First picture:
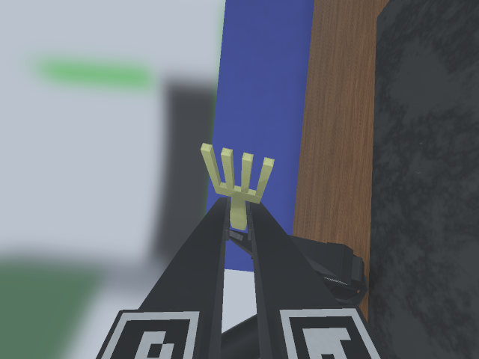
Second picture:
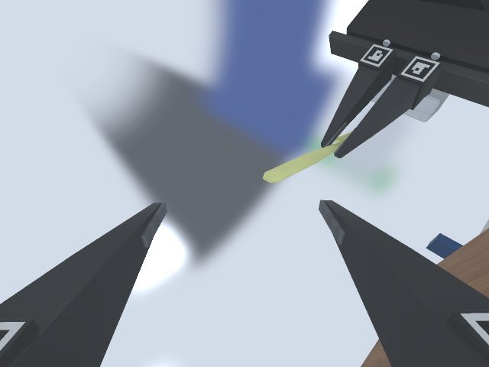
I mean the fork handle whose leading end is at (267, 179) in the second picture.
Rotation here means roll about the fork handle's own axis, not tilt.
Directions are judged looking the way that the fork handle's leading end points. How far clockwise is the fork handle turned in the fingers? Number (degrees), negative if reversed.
15
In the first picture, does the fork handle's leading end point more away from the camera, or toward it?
Away
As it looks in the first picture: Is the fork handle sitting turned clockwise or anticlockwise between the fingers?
Clockwise
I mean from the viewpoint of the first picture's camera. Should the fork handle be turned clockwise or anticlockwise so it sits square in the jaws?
Anticlockwise
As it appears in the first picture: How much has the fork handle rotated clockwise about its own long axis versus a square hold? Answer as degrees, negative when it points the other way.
15
